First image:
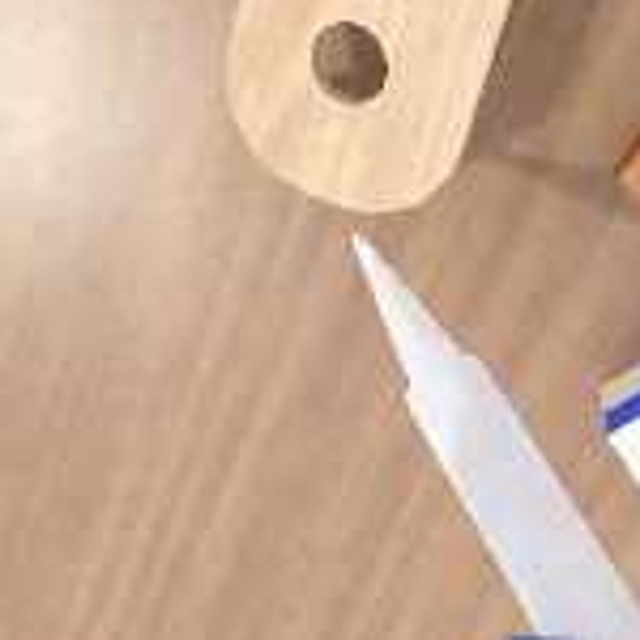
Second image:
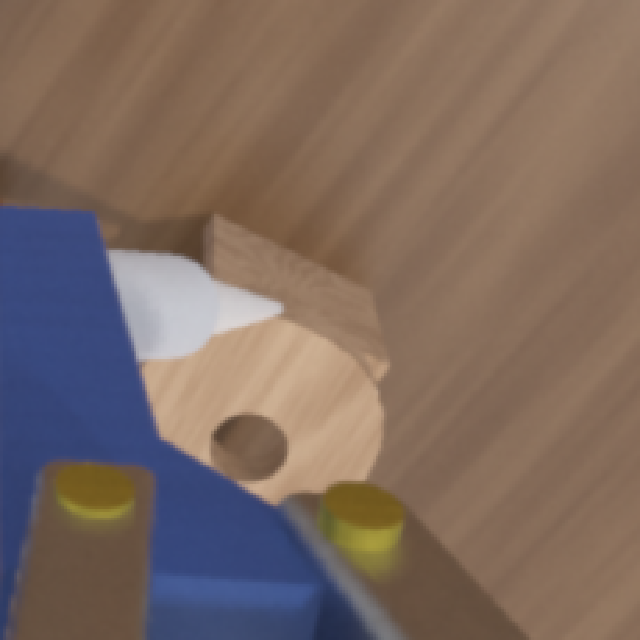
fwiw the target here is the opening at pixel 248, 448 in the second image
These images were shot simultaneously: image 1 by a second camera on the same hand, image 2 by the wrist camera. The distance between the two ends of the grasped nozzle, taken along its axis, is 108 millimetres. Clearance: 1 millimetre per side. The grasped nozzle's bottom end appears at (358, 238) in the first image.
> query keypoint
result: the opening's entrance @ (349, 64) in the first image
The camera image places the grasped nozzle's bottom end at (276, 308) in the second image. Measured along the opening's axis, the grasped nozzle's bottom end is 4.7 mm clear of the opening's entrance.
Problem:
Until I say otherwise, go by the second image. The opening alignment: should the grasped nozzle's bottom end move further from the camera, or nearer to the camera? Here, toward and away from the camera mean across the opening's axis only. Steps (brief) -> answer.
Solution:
Tip at (276, 308), opening at (248, 448)
Gap along the axis ≈ 4.7 mm
Pushed straight in, it lands at (275, 295)
Its miss has a component of 151.4 px nearer to the camera
Scale that way ≈ 6.56 px/mm
Offset = 151.4 / 6.56 = 23.1 mm
Final answer: Further
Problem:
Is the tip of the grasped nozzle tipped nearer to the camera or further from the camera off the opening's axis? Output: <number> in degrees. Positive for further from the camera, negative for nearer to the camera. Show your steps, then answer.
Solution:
Tip at (276, 308)
30 mm back along its center line: (194, 307)
If it were straight, that would be at (284, 404)
The difference has a component of 87.9 px nearer to the camera
At about 7.82 px/mm, that's 87.9 / 7.82 = 11.2 mm
Its rear end leans asin(11.2 / 30) = 22° that way, so its tip points further from the camera
Final answer: 22
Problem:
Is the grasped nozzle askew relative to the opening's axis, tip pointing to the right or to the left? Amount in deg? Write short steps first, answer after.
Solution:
Tip at (276, 308)
30 mm back along its center line: (194, 307)
If it were straight, that would be at (284, 404)
The difference has a component of 84.0 px to the left
At about 8.71 px/mm, that's 84.0 / 8.71 = 9.6 mm
Its rear end leans asin(9.6 / 30) = 19° that way, so its tip points to the right
Final answer: Right, 19°
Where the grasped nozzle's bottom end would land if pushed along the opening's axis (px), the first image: (361, 231)
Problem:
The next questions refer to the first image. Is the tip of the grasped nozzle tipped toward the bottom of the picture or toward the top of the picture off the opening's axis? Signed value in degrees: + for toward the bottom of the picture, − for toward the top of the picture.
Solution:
-19
